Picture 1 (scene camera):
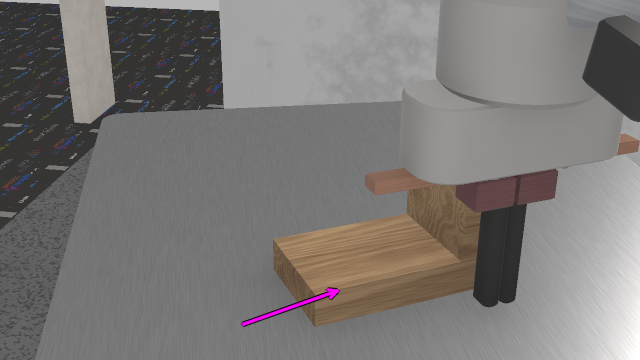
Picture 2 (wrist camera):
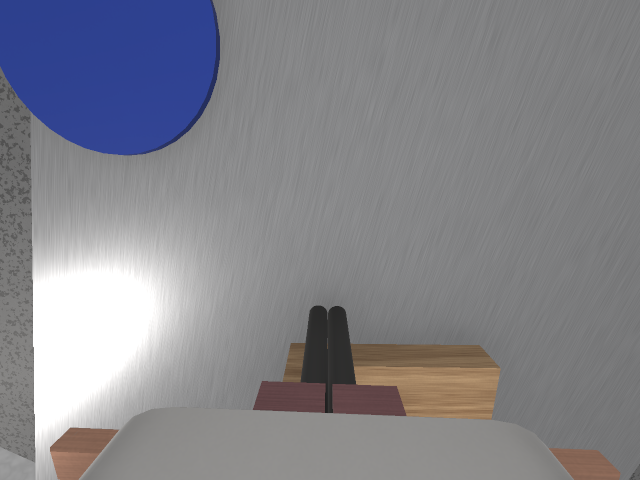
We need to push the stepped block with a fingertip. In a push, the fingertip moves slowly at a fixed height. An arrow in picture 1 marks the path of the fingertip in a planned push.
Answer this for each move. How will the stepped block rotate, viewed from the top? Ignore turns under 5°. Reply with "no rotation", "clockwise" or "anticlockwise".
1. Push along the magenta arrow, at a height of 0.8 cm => no rotation
